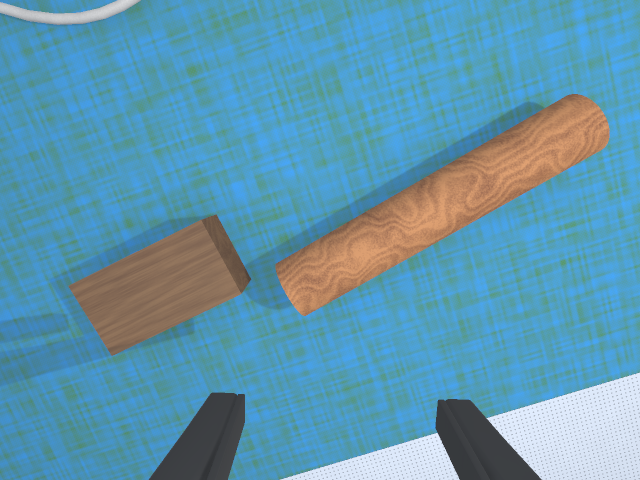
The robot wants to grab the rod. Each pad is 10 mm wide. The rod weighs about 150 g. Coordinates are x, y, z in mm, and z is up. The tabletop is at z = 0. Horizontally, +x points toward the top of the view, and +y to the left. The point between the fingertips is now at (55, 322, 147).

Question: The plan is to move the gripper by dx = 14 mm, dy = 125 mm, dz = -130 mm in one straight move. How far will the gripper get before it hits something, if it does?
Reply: About 157 mm

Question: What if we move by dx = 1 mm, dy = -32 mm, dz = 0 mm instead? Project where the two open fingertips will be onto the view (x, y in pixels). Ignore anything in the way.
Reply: (344, 403) and (534, 409)

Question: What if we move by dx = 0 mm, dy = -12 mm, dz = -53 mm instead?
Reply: (293, 338) and (425, 342)
